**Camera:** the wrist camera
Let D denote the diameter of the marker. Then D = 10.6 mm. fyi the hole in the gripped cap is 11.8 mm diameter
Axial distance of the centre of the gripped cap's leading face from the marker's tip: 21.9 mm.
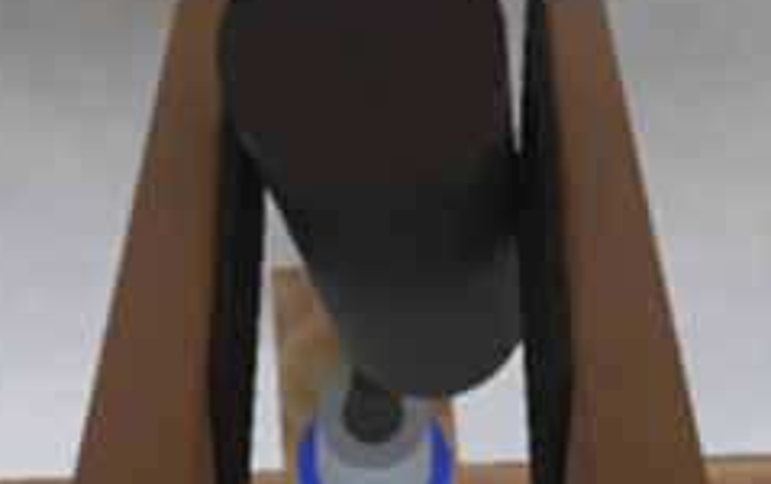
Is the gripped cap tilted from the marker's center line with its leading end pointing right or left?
Right

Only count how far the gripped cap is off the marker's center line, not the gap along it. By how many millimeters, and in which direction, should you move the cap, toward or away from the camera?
1.0 mm away from the camera

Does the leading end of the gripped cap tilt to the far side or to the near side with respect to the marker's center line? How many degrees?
5° to the far side

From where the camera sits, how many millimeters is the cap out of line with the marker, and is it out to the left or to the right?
4.3 mm, to the right

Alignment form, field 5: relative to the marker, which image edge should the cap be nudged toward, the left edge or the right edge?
Left edge
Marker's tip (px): (372, 377)
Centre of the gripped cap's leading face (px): (431, 303)
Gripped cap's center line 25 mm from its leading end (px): (405, 208)
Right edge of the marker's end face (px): (392, 377)
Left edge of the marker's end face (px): (352, 377)
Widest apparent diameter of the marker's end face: 40 px
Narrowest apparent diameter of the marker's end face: 38 px
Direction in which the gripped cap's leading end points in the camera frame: [0.08, 0.31, 0.95]
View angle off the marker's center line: 16°
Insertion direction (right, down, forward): [0.00, 0.39, 0.92]
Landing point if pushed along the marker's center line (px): (426, 390)
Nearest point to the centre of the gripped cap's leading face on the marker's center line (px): (369, 288)
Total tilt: 7°
